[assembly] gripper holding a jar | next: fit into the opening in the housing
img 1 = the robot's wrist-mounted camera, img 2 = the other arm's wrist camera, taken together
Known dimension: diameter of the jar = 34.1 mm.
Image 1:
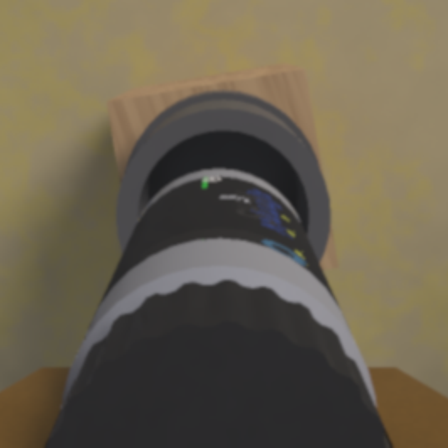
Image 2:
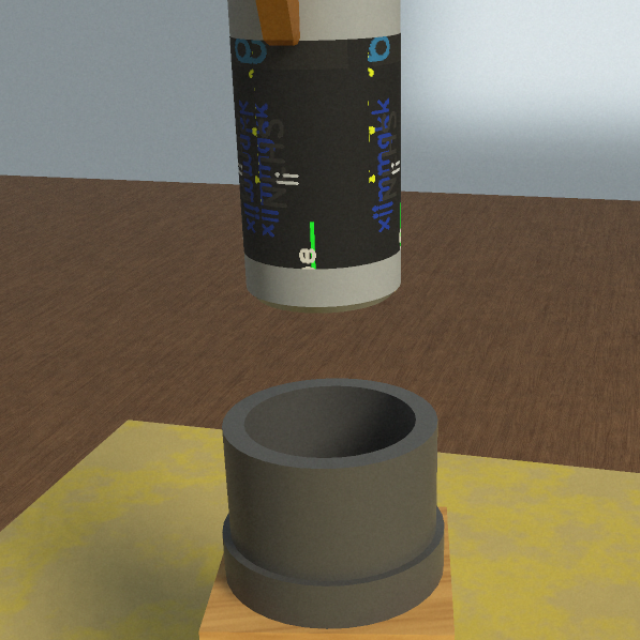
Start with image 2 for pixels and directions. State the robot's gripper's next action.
It's lined up and straight, so push it straight in.
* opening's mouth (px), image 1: (223, 216)
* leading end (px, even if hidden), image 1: (218, 255)
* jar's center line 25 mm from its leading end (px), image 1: (218, 299)
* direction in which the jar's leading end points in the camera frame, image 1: [0.00, 0.00, 1.00]
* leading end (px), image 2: (324, 291)
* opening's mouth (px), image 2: (330, 419)
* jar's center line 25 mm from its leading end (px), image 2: (320, 178)
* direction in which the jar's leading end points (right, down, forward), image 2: [0.02, 0.91, 0.41]
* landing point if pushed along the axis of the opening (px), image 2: (328, 417)
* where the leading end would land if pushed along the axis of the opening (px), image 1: (218, 219)
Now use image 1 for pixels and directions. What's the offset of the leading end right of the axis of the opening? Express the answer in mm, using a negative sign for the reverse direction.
-1.1
